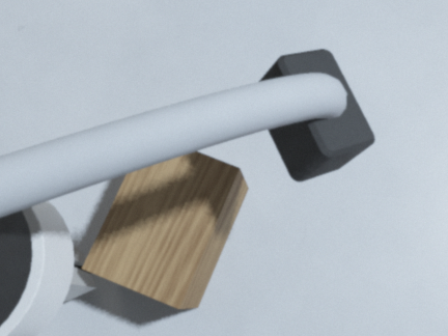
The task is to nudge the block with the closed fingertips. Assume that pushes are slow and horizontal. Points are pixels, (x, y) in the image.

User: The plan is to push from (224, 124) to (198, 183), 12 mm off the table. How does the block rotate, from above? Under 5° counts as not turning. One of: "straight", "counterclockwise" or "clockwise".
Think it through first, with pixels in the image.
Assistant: In the image, it goes mostly down.
The center of mass is at (173, 224). Projected to the push's height, it's at (179, 227).
The push's line passes through the center of mass.
Pushing down, through the center of mass, slides it with almost no turn.
Answer: straight
